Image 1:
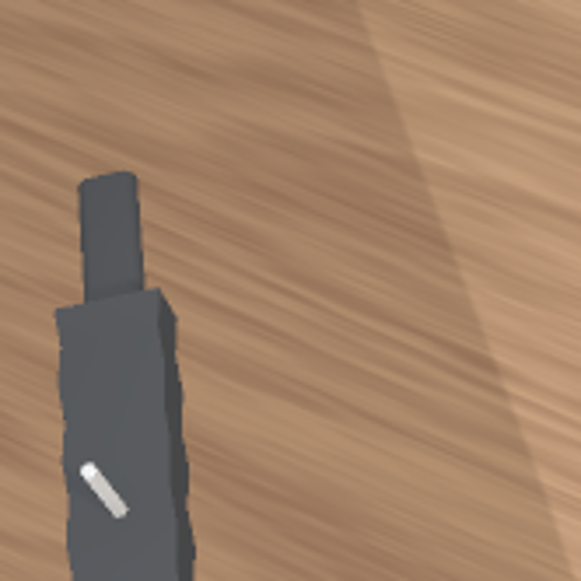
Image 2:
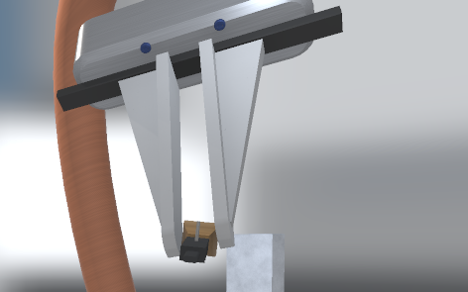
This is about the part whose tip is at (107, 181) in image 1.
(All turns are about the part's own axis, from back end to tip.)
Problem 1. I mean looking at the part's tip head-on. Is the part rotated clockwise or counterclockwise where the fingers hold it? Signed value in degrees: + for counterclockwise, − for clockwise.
-17
